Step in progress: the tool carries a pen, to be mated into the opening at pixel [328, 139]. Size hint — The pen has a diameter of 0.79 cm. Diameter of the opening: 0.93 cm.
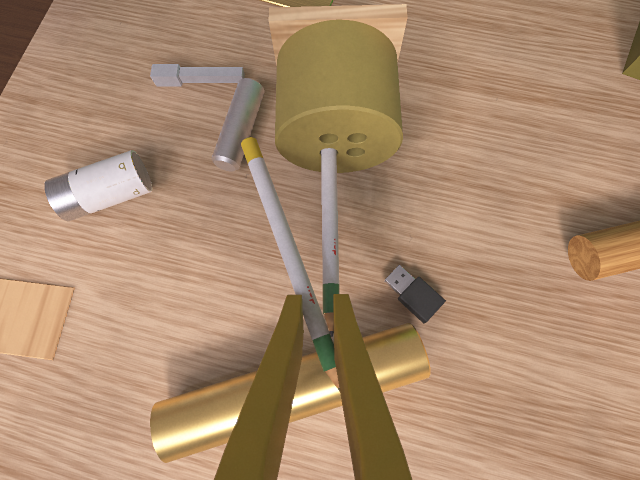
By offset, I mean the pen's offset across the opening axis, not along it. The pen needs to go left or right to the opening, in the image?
Right

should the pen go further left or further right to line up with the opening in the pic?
further right

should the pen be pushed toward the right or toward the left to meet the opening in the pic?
toward the right

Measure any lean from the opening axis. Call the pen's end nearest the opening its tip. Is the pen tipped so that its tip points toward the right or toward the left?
Its tip points toward the left.

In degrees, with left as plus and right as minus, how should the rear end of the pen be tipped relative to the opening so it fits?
+20°

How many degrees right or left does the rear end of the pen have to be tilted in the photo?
20° left.
